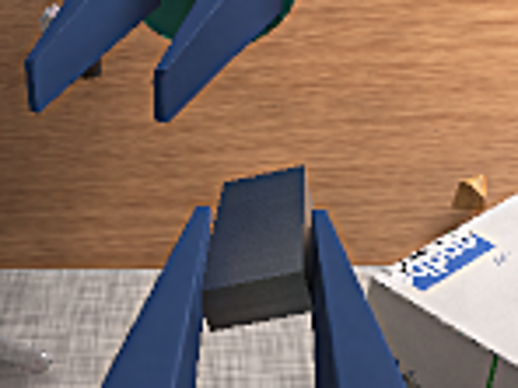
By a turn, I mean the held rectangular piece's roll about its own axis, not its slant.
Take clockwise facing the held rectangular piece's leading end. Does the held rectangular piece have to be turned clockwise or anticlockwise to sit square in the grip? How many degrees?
16° anticlockwise
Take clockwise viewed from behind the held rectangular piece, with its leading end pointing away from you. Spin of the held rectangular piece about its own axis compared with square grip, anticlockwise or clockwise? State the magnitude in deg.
16° anticlockwise
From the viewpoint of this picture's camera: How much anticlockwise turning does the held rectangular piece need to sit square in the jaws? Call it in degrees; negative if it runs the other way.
-16
